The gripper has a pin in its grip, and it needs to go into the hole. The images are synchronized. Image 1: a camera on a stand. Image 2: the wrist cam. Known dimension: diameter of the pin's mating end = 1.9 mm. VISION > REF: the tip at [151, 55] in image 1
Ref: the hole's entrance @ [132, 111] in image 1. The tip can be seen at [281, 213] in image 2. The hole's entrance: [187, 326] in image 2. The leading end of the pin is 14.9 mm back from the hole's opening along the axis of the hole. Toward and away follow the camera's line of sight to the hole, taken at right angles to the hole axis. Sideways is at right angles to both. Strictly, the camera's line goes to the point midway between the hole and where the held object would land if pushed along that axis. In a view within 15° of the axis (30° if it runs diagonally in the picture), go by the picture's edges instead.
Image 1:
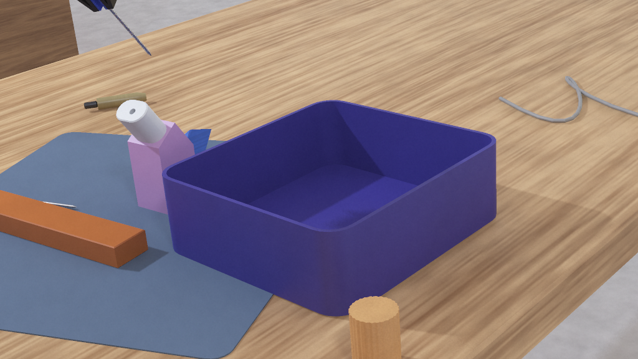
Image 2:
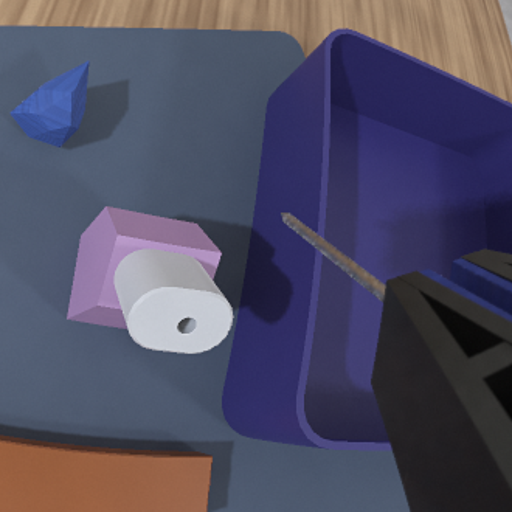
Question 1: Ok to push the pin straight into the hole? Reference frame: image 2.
No. Tilt the pin's rear end 3 degrees right, pivoting on its tip. Move the pin 12 mm left and 30 mm down in the image. Then slide it straight in.
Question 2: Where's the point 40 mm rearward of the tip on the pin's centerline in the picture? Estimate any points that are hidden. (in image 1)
[112, 11]
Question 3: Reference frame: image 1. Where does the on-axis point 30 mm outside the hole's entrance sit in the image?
[104, 80]
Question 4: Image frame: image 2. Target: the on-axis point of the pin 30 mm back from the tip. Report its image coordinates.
[363, 277]
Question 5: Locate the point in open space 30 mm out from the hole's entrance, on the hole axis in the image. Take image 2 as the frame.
[231, 408]
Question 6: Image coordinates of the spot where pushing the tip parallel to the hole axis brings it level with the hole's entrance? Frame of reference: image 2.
[251, 192]
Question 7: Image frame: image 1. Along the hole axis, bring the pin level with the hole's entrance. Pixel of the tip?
[164, 71]
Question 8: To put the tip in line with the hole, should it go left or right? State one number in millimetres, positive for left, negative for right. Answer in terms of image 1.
31
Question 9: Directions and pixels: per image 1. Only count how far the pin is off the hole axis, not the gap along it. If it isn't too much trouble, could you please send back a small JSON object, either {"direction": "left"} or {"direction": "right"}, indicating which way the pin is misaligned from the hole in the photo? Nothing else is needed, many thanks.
{"direction": "right"}
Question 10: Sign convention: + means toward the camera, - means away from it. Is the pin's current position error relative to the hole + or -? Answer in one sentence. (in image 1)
The error is -.
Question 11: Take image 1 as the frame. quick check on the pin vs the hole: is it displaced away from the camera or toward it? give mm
away from the camera, 10 mm
